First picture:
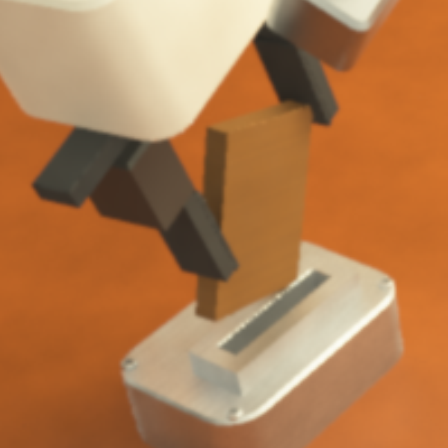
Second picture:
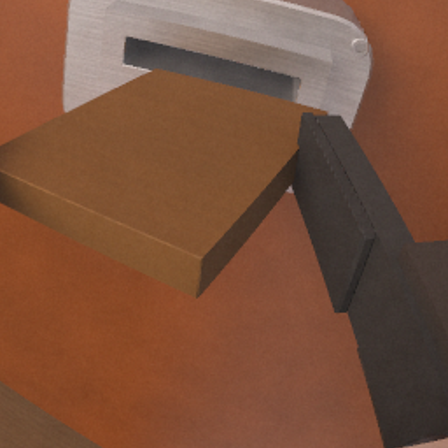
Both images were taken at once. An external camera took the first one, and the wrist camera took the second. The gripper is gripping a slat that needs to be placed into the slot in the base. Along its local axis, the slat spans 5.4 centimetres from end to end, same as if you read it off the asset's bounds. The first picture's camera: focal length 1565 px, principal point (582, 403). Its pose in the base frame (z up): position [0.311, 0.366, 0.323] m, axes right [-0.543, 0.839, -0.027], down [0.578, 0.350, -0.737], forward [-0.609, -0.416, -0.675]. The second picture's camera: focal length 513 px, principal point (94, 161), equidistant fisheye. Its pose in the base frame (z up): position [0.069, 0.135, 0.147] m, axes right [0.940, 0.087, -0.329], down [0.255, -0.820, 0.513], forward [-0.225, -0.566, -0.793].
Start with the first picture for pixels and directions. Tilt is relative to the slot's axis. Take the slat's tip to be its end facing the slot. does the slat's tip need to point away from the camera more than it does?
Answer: yes
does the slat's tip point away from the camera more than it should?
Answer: no
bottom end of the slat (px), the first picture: (248, 298)
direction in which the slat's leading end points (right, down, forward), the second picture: [0.63, -0.40, 0.67]
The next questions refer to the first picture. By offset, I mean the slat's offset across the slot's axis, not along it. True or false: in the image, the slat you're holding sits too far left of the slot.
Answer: True
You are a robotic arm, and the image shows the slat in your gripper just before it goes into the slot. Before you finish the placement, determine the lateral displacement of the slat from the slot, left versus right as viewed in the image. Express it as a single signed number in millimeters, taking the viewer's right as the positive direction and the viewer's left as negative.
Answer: -6.9 mm
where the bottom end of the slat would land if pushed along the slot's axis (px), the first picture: (253, 322)
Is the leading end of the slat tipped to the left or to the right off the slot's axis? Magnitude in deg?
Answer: left, 15°
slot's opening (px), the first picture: (275, 310)
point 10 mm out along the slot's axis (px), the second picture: (204, 87)
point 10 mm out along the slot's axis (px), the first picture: (269, 283)
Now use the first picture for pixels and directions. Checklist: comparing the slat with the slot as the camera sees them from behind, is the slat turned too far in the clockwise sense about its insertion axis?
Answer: No
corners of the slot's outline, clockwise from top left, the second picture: (126, 36), (301, 79), (293, 107), (122, 64)
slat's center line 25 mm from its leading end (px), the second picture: (178, 144)
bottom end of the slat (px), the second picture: (236, 101)
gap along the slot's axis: 9.0 mm
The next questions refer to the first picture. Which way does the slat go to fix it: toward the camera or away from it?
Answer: Away from the camera, 3.4 mm.
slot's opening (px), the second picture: (210, 70)
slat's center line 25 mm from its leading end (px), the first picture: (254, 216)
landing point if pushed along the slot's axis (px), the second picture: (239, 85)
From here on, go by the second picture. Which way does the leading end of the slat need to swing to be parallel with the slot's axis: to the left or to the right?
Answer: left
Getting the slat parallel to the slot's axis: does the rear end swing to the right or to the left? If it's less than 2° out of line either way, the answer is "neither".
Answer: right
